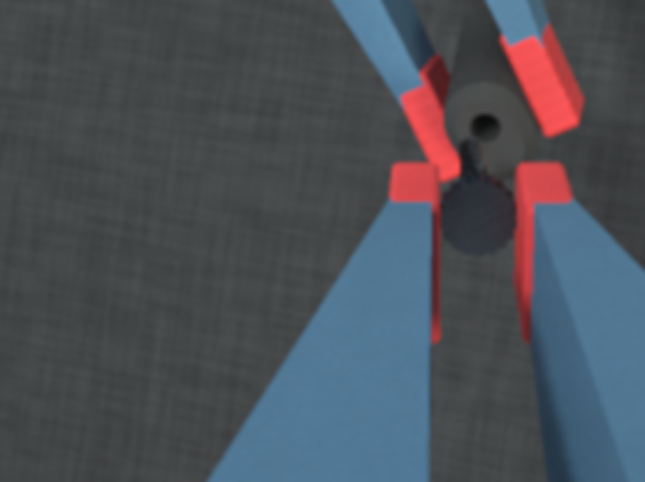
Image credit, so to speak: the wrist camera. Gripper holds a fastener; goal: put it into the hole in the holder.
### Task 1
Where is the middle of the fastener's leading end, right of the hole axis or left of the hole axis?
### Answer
left
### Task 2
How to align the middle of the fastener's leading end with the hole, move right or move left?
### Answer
right
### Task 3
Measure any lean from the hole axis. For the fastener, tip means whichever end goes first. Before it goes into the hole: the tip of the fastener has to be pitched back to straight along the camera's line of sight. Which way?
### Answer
Toward the lens
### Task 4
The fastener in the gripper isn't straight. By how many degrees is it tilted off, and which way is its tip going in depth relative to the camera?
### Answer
7°, tip away from the camera
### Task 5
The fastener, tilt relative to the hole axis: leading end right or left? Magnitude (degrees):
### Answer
4° left
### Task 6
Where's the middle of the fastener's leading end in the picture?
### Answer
(472, 149)
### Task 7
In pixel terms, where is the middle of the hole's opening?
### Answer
(485, 127)
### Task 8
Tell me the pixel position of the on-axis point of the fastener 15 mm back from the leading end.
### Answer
(475, 181)
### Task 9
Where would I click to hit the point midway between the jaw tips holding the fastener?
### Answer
(477, 225)
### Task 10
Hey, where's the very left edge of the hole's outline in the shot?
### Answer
(469, 125)
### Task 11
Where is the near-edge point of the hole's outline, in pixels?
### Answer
(487, 113)
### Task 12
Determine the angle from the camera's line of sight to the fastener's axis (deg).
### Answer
16
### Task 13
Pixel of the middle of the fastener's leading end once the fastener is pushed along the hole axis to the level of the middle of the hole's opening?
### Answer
(475, 127)
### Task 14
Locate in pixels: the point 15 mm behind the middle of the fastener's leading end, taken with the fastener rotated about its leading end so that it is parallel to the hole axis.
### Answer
(465, 194)
